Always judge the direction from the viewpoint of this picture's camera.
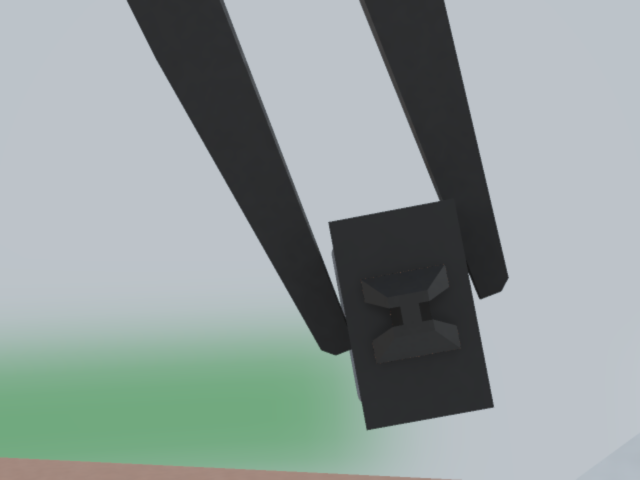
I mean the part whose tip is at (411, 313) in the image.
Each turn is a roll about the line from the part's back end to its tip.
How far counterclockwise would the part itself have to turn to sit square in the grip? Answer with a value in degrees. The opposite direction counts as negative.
10.7
